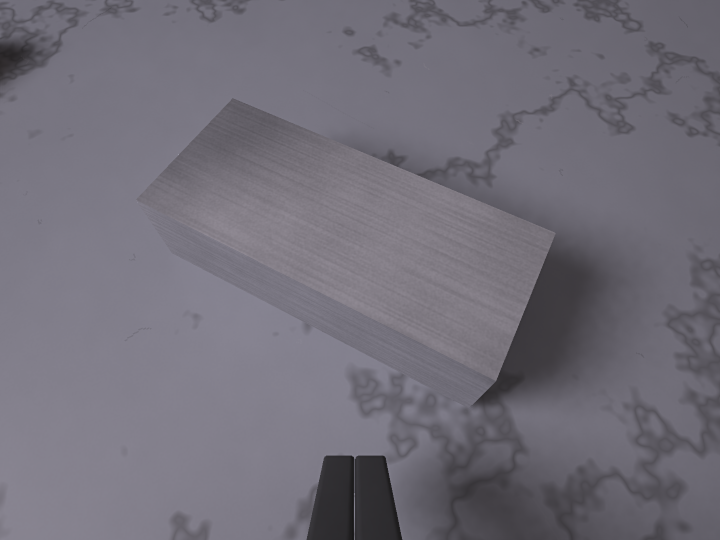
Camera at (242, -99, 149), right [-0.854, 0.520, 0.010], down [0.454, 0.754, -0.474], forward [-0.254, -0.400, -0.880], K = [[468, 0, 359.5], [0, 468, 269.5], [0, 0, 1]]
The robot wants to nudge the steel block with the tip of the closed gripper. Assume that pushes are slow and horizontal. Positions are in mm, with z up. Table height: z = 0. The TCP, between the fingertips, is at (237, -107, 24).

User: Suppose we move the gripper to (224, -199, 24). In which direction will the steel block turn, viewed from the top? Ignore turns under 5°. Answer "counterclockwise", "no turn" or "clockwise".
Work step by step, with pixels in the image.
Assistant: The push goes from (354, 480) to (245, 195).
In the image, it goes mostly up.
The center of mass is at (343, 244). Projected to the push's height, it's at (343, 230).
The push's line passes left of the center of mass.
Pushing up, left of the center of mass, turns it clockwise.
Answer: clockwise
